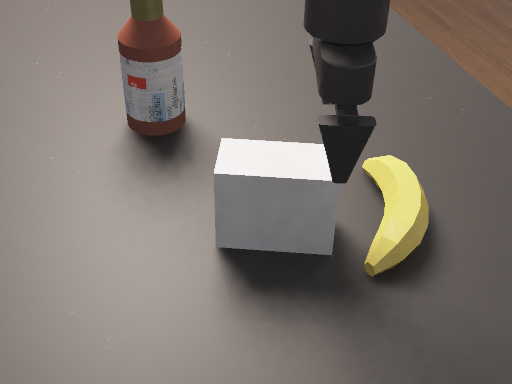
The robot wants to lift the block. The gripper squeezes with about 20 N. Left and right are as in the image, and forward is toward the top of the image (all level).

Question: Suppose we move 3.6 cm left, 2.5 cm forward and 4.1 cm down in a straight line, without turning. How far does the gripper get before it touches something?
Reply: All the way
